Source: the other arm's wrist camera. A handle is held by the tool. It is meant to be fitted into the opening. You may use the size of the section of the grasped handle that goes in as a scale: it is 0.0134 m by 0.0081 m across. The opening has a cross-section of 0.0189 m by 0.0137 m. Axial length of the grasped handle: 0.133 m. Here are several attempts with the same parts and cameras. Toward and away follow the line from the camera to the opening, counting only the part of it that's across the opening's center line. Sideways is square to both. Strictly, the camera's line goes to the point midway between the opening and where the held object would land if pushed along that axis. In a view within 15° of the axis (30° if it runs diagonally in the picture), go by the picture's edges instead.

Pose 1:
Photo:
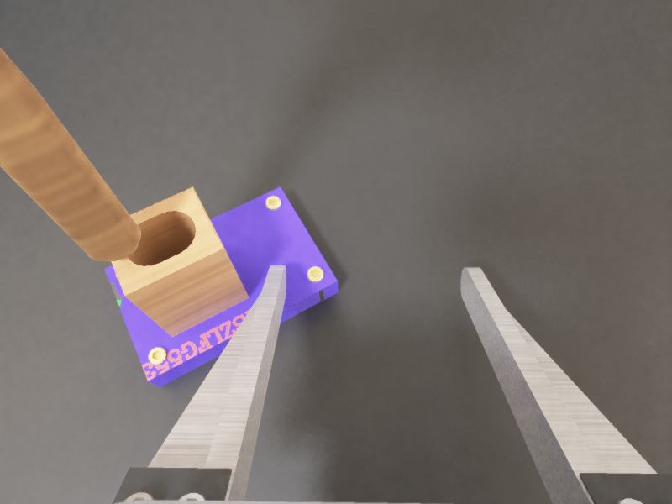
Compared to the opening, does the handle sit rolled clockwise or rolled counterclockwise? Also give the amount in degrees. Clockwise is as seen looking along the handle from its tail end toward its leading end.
0°

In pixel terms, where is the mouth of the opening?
(160, 237)

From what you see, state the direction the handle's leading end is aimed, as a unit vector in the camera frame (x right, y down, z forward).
[0.06, 0.51, 0.86]

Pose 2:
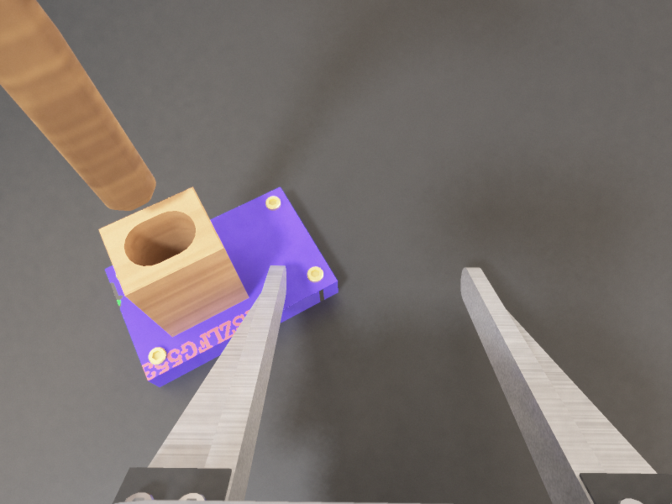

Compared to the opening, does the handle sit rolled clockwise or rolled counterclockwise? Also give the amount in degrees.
3° counterclockwise

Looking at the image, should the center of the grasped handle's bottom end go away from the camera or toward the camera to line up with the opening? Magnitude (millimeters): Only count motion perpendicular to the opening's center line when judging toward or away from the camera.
8.7 mm toward

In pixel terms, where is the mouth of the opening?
(160, 237)

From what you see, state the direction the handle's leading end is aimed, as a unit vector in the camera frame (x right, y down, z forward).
[0.05, 0.46, 0.89]

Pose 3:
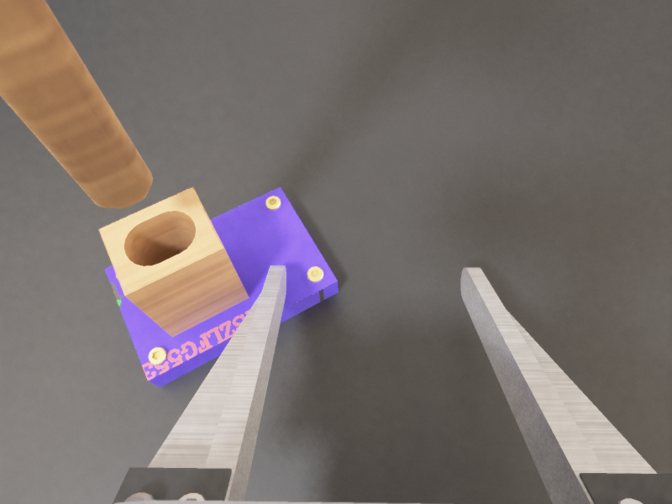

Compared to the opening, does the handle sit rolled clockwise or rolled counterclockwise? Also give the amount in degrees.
0°

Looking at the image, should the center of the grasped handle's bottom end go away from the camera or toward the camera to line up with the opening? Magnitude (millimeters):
0.0 mm

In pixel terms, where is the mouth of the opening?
(160, 237)

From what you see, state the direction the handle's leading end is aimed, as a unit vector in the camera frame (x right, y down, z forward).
[0.01, 0.43, 0.90]

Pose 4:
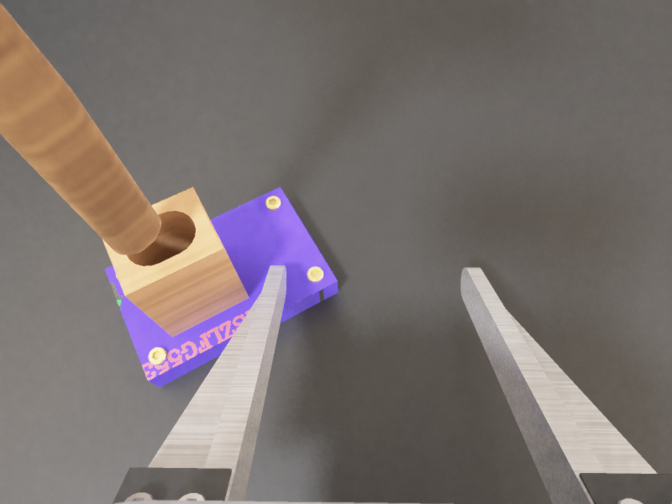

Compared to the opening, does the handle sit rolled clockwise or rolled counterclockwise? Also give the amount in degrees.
19° counterclockwise

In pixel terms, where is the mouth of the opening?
(160, 237)

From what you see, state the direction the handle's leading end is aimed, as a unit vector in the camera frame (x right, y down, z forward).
[0.01, 0.43, 0.90]
